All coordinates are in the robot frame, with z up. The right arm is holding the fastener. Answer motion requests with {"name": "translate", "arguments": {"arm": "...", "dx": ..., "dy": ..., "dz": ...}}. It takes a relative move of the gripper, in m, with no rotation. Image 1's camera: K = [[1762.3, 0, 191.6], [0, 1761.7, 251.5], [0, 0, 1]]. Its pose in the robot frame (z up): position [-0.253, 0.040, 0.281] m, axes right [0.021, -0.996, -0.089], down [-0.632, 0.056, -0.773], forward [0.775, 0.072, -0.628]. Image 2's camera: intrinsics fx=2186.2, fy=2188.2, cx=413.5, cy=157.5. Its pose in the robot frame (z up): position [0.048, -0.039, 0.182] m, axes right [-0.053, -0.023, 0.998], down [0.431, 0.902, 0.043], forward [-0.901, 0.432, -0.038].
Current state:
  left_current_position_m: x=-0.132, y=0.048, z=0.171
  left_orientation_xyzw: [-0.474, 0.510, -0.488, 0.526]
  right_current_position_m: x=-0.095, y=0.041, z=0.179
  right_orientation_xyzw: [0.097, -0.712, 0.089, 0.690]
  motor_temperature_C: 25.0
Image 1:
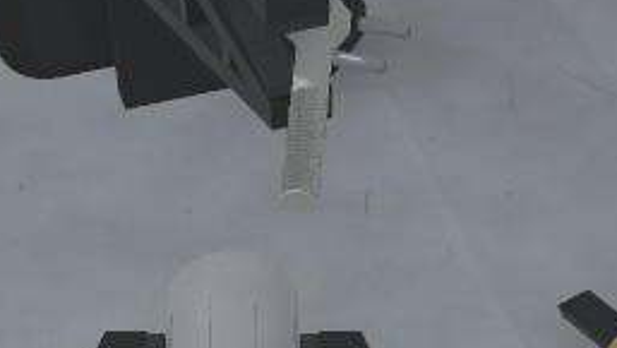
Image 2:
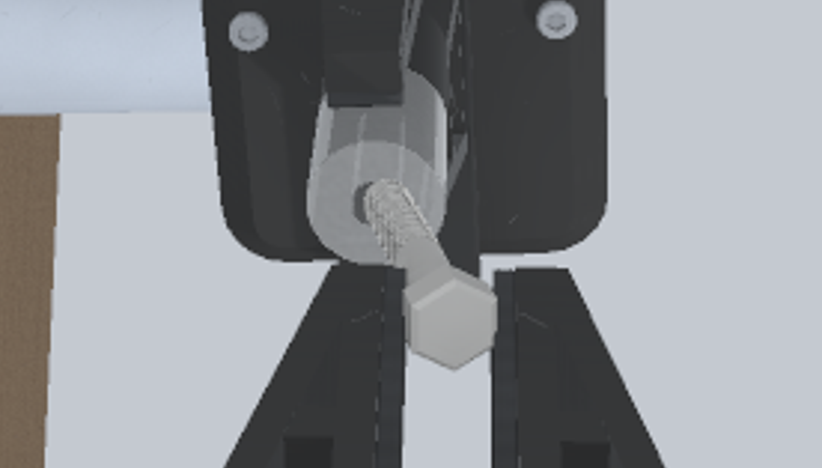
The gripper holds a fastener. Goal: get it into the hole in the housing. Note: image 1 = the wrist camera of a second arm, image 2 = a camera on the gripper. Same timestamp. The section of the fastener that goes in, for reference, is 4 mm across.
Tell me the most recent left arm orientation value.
[-0.474, 0.510, -0.488, 0.526]
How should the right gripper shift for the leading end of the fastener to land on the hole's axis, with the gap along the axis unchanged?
{"name": "translate", "arguments": {"arm": "right", "dx": 0.000, "dy": 0.007, "dz": -0.001}}
